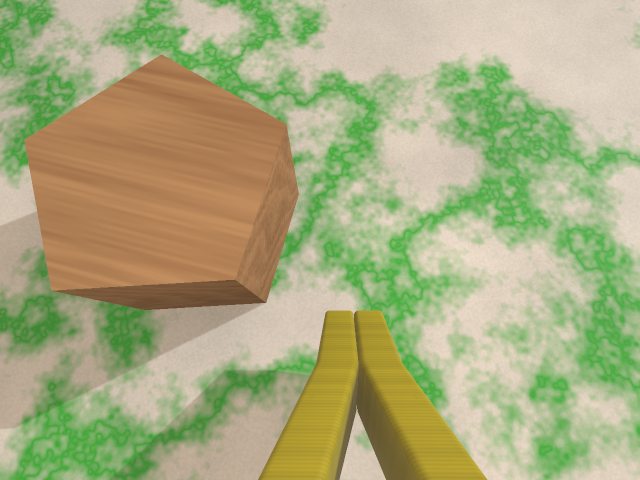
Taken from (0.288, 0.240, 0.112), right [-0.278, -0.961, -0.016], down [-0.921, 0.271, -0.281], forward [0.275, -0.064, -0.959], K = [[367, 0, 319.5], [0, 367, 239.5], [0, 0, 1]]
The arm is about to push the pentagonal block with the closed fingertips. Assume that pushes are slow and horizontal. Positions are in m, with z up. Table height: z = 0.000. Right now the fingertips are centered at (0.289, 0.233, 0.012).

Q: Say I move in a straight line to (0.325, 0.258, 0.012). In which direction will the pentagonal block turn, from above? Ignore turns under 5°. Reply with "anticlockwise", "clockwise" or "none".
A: none
